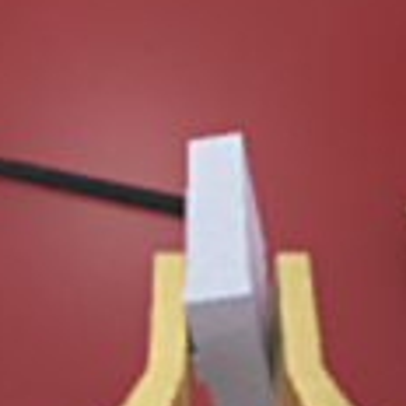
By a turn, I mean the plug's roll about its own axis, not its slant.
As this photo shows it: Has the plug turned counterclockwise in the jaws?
Yes

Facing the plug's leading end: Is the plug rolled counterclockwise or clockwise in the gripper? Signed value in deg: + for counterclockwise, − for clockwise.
-11

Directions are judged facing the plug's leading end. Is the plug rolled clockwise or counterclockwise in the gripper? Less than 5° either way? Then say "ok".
Clockwise
